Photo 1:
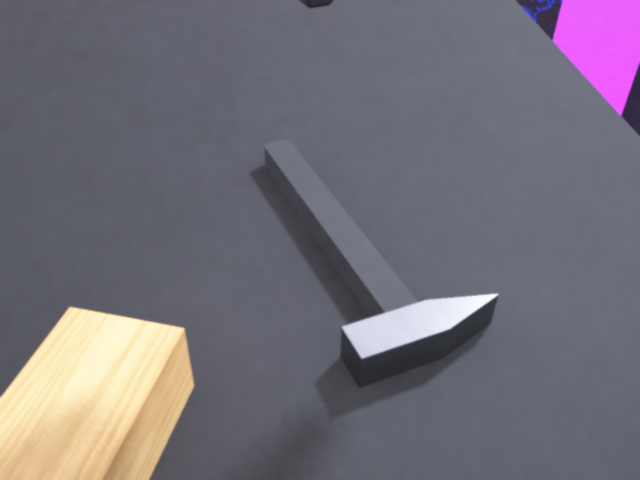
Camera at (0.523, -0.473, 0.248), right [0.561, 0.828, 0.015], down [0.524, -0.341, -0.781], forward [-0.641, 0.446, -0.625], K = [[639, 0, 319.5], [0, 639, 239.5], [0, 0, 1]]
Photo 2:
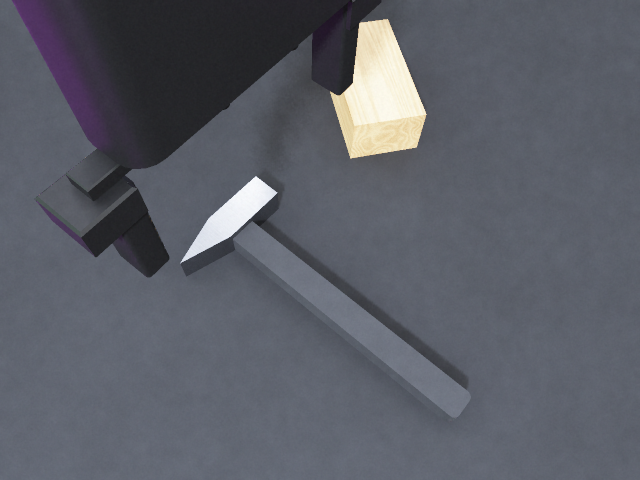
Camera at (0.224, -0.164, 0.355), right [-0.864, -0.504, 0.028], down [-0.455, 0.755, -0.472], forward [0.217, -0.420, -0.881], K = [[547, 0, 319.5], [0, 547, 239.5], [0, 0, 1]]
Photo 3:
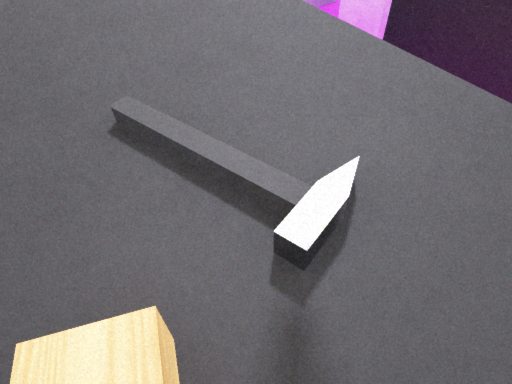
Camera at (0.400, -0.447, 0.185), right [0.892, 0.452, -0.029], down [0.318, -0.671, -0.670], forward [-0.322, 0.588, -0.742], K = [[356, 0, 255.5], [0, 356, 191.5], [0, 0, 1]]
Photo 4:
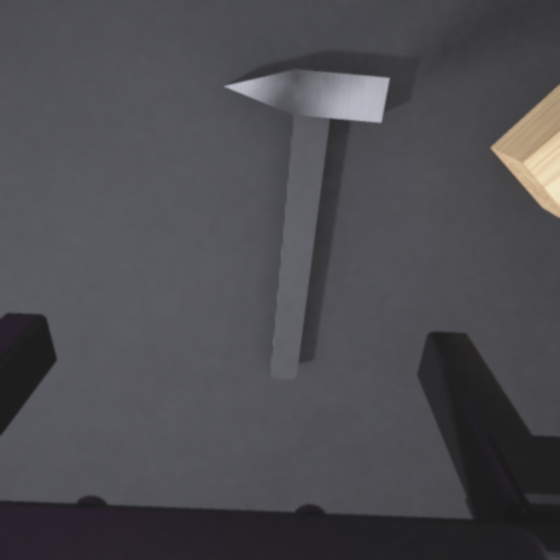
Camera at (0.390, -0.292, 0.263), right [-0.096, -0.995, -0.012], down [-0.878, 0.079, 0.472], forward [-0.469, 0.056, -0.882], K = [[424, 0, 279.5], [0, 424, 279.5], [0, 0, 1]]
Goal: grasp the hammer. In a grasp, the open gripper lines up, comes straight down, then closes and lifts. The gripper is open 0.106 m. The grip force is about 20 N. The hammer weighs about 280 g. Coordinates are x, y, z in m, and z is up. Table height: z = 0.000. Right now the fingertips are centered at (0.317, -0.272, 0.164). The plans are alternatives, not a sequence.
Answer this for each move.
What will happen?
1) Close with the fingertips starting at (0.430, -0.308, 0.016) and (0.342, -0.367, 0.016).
It slips out as the fingers close.
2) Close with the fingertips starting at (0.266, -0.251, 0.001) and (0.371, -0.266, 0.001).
A finger hits the hammer on the way in.
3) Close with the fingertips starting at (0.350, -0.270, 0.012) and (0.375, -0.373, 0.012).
It's held firmly, and lifts cleanly.
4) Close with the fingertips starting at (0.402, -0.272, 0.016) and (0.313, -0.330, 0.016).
It's held firmly, and lifts cleanly.
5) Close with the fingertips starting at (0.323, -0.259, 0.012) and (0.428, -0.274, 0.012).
It's held firmly, and lifts cleanly.
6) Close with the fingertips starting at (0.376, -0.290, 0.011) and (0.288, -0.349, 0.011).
A finger hits the hammer on the way in.
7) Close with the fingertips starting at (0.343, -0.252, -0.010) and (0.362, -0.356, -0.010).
A finger hits the table on the way in.
